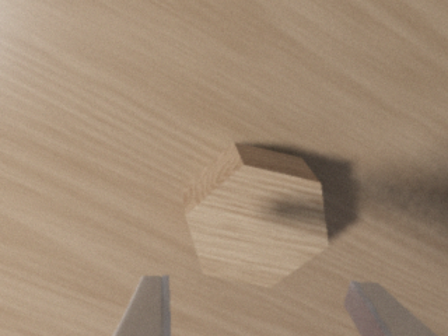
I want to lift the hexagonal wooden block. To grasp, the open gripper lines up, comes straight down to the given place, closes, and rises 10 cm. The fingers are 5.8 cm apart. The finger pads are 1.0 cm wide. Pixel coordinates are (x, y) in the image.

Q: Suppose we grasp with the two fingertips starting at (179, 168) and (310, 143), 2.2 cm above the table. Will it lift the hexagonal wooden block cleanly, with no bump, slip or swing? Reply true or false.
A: false
